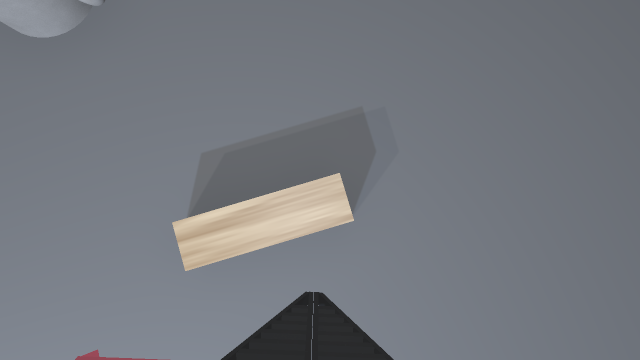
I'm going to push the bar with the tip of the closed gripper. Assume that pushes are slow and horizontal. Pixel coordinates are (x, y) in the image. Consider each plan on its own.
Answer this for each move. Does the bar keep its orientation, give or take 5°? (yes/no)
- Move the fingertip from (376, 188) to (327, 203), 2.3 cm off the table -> yes
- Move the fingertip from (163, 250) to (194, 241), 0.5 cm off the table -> yes
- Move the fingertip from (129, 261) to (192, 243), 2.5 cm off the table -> yes
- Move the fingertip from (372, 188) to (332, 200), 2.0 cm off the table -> yes
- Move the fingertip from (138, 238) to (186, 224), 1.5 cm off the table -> yes
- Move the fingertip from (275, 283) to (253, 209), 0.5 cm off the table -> no
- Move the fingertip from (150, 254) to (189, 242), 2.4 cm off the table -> yes
